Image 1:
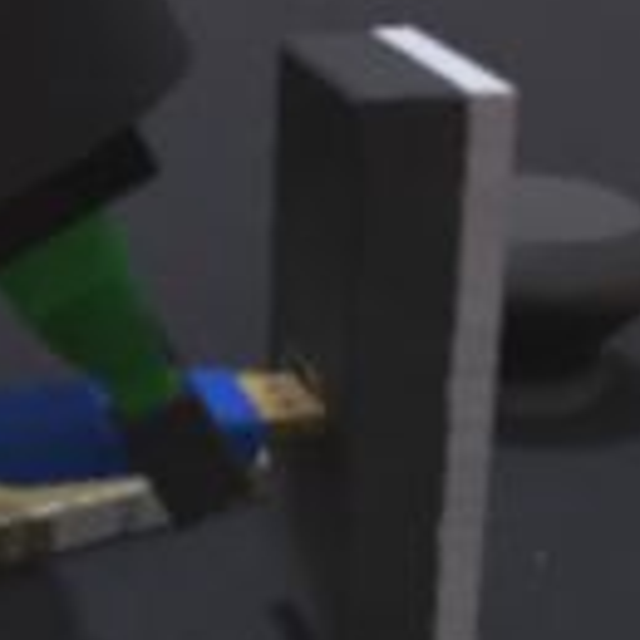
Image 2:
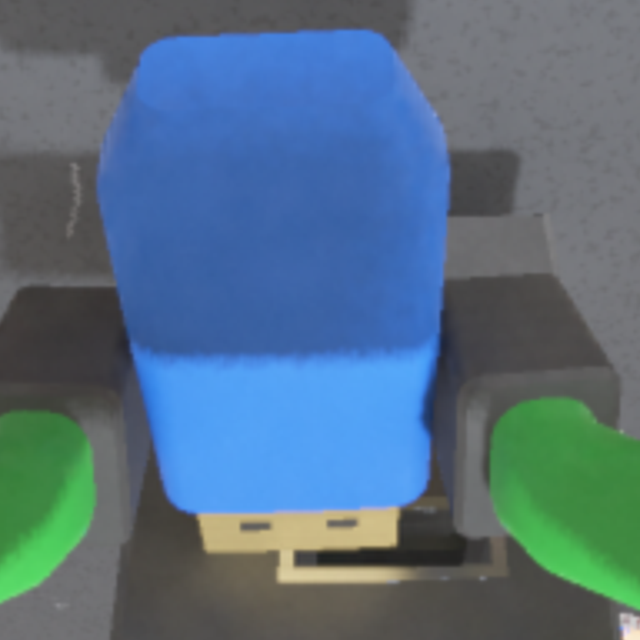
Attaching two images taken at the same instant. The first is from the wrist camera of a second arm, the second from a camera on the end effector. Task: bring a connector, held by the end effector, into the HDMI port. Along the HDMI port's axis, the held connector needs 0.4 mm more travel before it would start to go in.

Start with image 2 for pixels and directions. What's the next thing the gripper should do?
Move the connector 6.9 mm to the right and 0.7 mm nearer to the camera. Then push it straight in.
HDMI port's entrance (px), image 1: [298, 380]
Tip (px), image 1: [310, 408]
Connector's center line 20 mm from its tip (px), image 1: [160, 423]
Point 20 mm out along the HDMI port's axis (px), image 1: [151, 392]
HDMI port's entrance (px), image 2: [392, 538]
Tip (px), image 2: [300, 525]
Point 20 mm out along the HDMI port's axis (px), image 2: [408, 393]
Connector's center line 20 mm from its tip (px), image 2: [289, 378]
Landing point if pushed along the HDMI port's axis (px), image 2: [300, 527]
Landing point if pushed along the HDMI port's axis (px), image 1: [313, 408]
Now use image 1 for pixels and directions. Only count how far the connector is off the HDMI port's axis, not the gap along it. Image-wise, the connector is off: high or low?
Low
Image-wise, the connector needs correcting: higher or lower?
Higher
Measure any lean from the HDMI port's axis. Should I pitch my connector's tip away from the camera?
No.
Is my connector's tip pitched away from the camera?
Yes.
